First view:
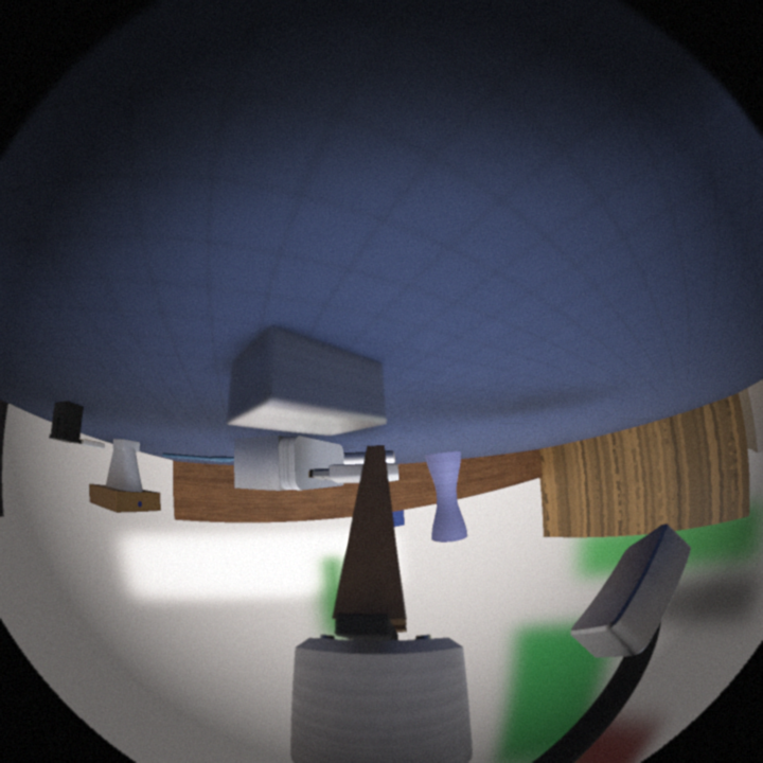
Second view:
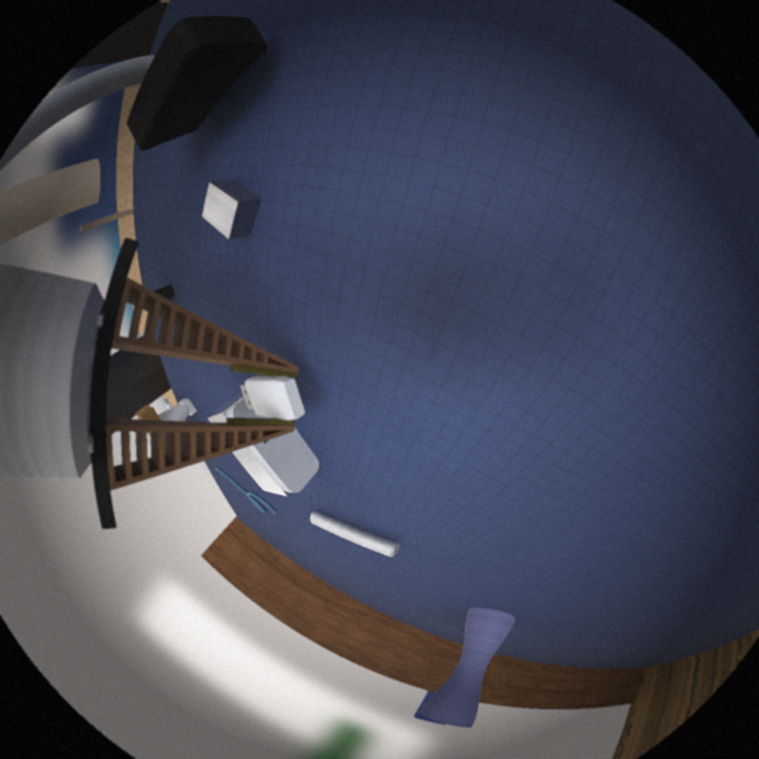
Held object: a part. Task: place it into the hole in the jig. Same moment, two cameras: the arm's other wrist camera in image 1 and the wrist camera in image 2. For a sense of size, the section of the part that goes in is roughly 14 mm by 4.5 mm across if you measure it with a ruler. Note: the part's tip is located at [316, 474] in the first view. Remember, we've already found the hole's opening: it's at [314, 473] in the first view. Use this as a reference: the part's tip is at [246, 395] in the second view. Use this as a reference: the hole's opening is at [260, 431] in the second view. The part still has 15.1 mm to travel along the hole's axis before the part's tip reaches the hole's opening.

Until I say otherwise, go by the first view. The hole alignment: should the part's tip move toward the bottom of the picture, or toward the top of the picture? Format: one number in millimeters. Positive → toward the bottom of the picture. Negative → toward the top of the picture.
-1

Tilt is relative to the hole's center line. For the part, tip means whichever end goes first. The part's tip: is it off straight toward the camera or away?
Toward, by 13°.

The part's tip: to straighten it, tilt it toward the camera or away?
Away, by 13°.

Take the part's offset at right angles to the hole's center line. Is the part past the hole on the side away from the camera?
No

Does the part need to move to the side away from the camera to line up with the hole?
Yes
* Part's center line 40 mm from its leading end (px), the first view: [392, 472]
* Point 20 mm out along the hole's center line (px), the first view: [343, 472]
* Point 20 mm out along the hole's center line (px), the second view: [275, 429]
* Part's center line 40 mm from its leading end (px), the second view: [290, 398]
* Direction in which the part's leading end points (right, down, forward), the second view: [-0.85, -0.01, 0.53]
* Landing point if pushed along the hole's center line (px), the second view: [237, 399]
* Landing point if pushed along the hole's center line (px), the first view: [293, 474]

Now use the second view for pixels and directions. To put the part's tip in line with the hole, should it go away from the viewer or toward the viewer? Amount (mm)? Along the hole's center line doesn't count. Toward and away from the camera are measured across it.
Away, 10 mm
